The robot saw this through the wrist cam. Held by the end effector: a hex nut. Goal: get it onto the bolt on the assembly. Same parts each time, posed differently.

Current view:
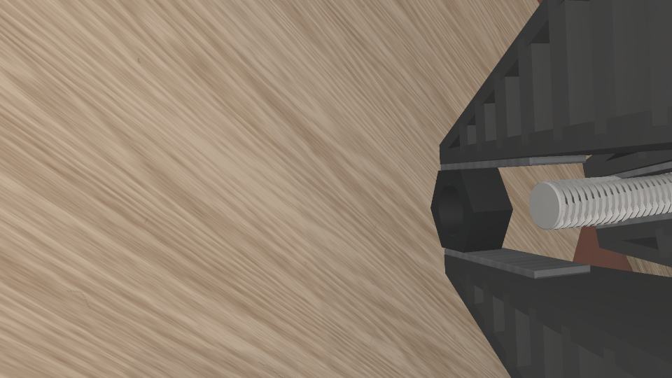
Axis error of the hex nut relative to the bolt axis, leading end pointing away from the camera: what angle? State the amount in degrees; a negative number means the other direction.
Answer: -2
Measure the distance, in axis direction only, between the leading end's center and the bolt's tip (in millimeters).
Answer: 8.4 mm

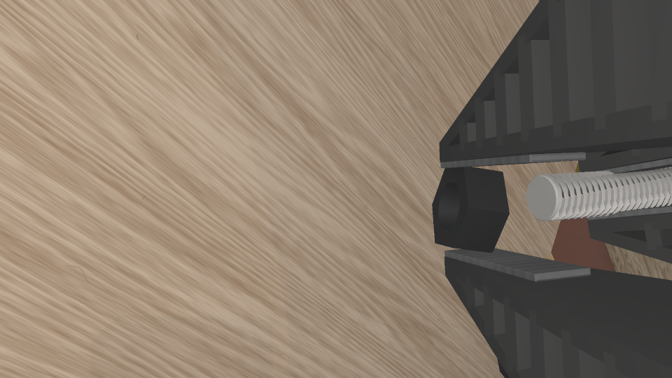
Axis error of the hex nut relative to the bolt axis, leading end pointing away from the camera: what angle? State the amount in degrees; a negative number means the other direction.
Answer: -7
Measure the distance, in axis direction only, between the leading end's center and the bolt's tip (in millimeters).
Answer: 11.8 mm

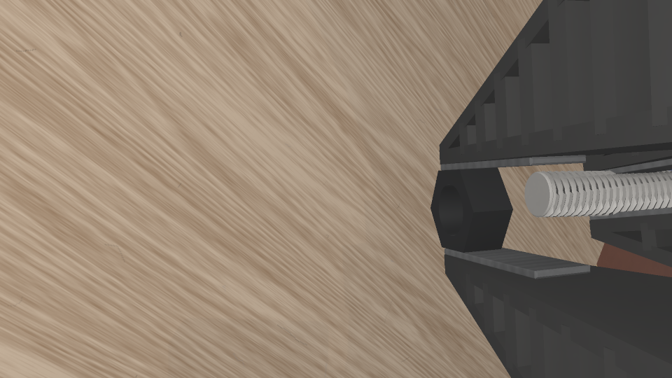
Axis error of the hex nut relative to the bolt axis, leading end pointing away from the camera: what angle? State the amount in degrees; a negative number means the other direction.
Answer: 2
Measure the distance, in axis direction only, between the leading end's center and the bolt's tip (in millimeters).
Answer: 11.6 mm

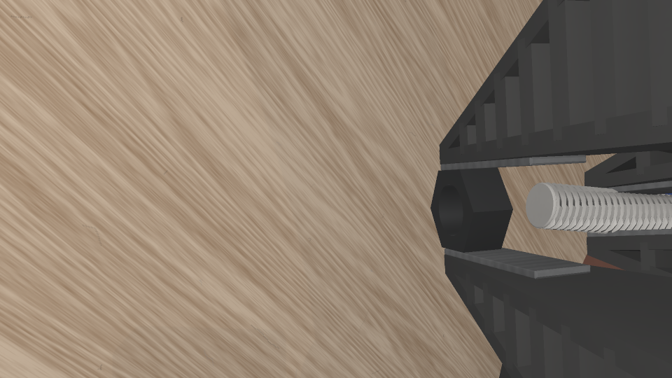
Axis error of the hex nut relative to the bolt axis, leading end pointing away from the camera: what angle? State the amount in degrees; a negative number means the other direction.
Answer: 0
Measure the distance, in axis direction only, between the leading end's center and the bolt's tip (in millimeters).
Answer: 11.3 mm

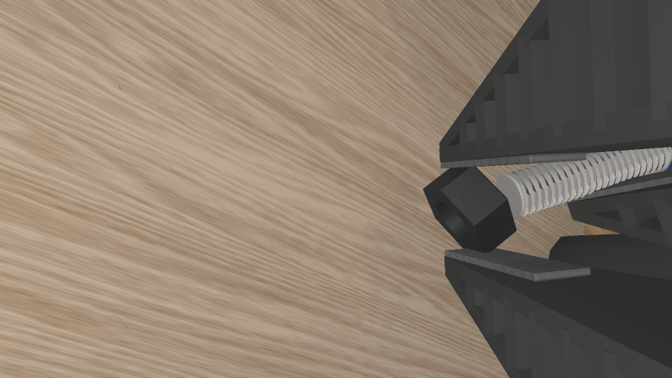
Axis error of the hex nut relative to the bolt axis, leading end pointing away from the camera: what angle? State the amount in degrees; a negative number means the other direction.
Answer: -6
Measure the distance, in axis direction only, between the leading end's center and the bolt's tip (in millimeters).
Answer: 5.2 mm

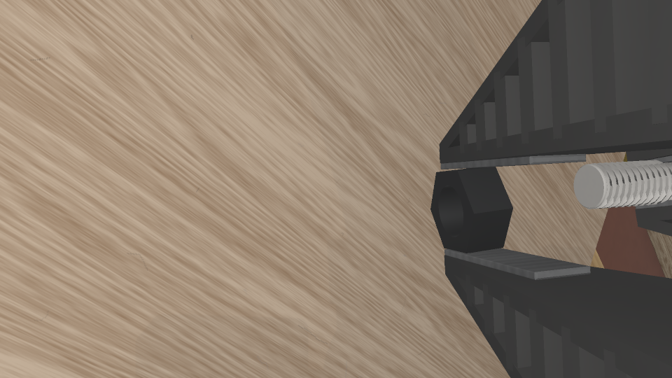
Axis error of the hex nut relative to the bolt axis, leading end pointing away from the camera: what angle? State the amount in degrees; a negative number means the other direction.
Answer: 0
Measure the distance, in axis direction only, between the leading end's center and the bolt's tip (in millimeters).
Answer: 23.2 mm

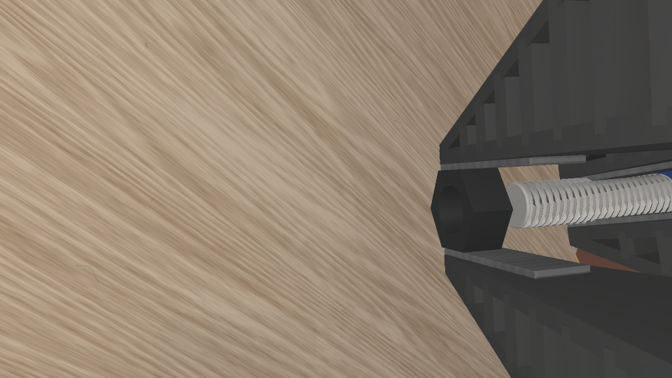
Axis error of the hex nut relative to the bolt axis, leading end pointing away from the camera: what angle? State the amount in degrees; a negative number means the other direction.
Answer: 0
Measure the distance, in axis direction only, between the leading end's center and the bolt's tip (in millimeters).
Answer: 6.0 mm

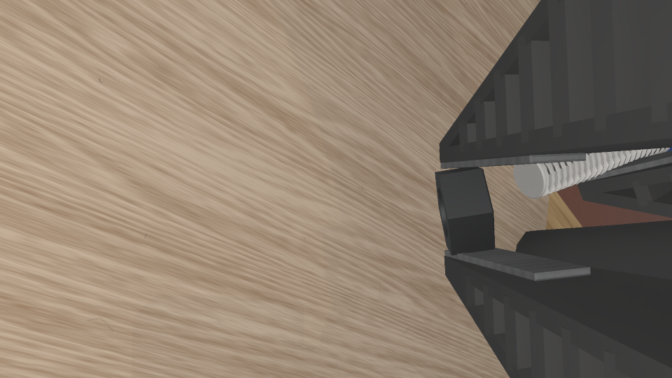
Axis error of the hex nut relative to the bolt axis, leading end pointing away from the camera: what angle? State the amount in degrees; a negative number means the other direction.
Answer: -24
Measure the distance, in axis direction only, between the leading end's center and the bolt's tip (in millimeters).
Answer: 12.9 mm
